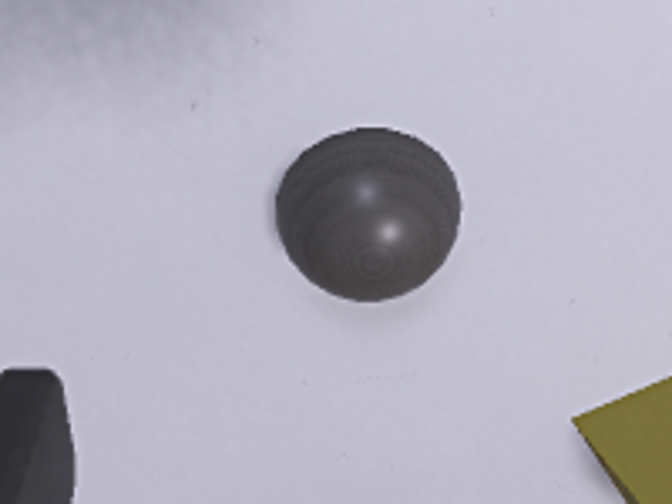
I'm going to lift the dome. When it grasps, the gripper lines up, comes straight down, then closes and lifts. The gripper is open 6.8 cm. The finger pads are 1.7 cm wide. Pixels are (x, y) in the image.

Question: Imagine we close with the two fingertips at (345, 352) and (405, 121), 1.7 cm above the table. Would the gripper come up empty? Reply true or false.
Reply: true
